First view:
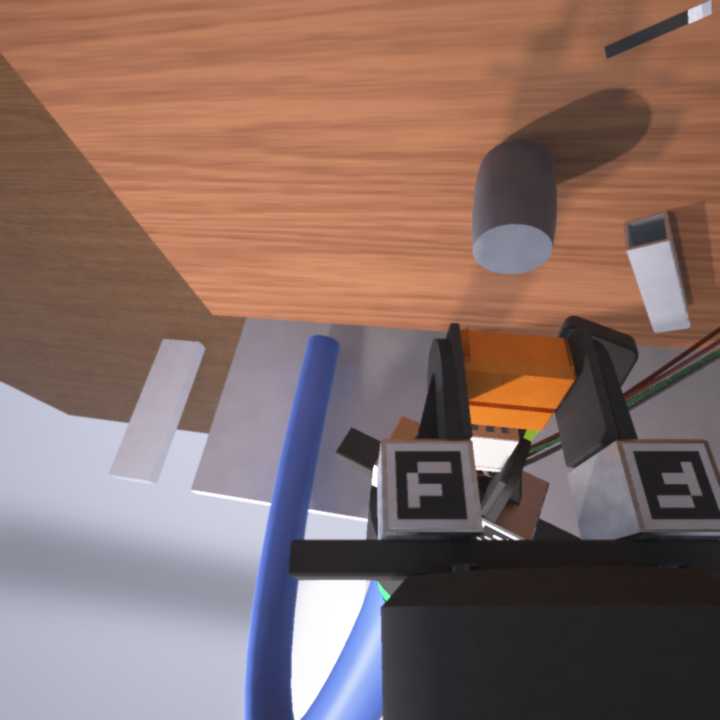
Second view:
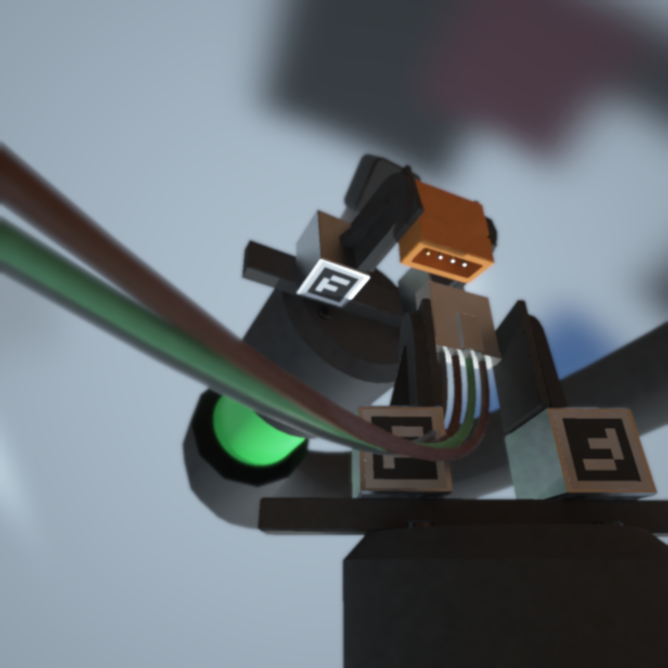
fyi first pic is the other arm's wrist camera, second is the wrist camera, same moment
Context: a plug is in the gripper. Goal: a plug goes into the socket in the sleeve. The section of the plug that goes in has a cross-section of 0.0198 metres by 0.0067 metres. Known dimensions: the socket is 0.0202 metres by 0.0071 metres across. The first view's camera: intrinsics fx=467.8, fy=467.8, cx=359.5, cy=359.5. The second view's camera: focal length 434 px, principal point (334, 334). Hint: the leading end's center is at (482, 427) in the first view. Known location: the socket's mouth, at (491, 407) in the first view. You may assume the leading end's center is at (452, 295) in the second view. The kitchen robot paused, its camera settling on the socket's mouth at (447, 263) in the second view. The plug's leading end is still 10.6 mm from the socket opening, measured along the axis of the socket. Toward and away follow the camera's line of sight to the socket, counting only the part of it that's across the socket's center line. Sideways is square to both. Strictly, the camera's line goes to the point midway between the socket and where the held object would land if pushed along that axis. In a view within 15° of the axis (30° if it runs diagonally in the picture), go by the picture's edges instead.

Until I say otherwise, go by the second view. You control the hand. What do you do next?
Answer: It's lined up and straight, so slide it straight in.

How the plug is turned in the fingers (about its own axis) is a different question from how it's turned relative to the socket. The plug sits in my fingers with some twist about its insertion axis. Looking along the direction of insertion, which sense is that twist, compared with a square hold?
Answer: Clockwise

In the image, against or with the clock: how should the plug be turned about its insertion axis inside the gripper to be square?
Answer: against the clock

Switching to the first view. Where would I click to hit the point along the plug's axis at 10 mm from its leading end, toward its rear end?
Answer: (474, 444)

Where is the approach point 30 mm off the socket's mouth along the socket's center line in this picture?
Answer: (468, 459)

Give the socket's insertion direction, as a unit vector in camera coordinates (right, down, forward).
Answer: [0.02, -0.62, -0.79]

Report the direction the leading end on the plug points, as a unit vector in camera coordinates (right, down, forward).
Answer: [0.02, -0.61, -0.79]

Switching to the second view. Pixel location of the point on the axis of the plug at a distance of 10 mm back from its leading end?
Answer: (457, 327)

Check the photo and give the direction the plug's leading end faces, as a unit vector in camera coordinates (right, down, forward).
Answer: [0.00, -0.88, 0.47]

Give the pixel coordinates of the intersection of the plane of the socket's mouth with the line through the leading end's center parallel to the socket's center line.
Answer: (447, 263)

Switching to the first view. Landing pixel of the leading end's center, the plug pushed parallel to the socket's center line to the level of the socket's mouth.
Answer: (491, 406)
